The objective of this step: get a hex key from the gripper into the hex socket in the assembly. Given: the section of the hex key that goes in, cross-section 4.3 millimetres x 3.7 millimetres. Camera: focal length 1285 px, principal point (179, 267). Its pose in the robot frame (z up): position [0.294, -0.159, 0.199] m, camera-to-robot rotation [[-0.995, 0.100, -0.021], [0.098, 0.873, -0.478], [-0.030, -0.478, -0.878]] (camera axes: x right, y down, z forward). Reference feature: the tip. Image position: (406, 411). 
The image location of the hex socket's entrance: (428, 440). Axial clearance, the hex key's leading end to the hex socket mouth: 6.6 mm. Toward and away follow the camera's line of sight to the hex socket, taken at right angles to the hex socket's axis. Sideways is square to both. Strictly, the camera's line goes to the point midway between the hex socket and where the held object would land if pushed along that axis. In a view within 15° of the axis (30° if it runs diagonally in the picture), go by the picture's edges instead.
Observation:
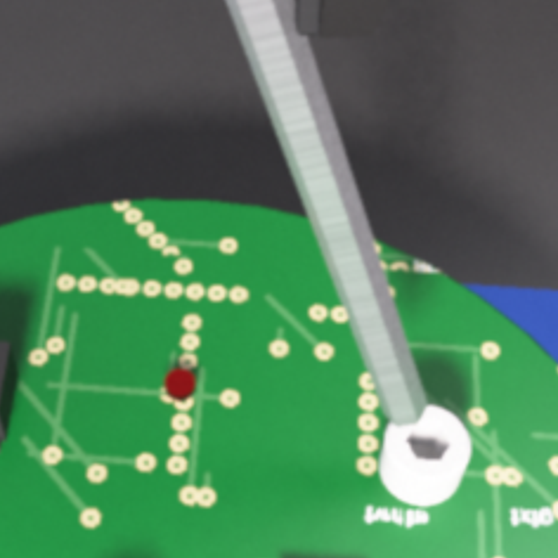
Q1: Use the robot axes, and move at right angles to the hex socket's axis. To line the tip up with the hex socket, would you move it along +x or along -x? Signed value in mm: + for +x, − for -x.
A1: -3.0
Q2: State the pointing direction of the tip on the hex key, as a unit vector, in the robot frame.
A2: [-0.27, 0.19, -0.95]
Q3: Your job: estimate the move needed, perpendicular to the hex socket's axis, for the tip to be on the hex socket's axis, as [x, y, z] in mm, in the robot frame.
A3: [-3.0, 0.4, 0.0]
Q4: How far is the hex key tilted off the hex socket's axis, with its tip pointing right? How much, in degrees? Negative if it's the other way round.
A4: 18
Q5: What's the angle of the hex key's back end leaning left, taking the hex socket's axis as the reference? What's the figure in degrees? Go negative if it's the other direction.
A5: 18
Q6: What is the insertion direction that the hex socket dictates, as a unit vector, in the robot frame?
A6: [0.01, 0.08, -1.00]
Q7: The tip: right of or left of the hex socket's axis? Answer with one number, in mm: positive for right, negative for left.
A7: -2.9
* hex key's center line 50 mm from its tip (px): (273, 37)
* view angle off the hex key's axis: 32 degrees
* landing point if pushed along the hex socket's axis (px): (398, 440)
